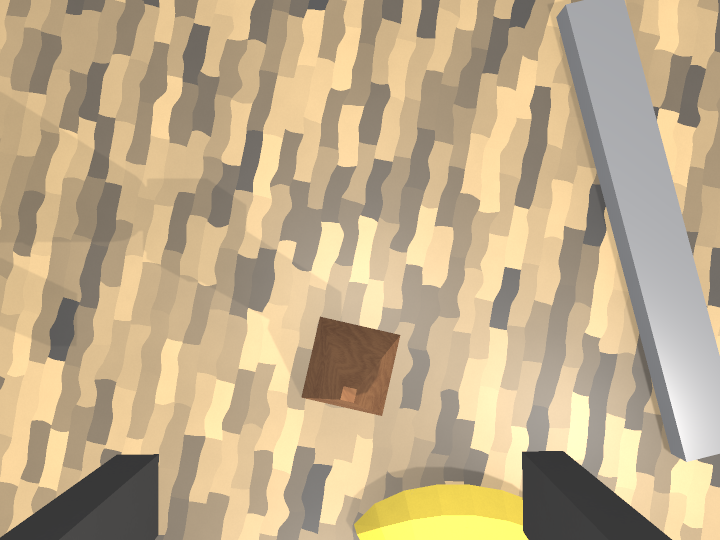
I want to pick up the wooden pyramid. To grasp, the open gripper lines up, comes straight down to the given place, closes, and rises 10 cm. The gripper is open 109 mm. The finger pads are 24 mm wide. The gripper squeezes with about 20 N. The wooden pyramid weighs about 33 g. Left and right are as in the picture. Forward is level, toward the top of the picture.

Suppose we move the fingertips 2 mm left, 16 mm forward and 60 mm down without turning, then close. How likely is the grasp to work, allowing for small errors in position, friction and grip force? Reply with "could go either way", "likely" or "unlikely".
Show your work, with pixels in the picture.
Open fingertips: (215, 393) and (468, 391)
Their height above the table: 61 mm
Way in: clear.
The fingers overlap it by 6 mm from their tips.
Width at the pads: 11 mm
Once gripped, the pads press on it about 20° from head-on.
Weight: about 33 g
Center of mass: (350, 372), 0 mm horizontally from the middle of where it's gripped
The pads can hold that.
Answer: likely

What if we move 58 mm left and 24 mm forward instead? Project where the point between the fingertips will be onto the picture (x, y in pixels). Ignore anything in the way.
(150, 412)

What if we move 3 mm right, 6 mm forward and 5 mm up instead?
(352, 481)
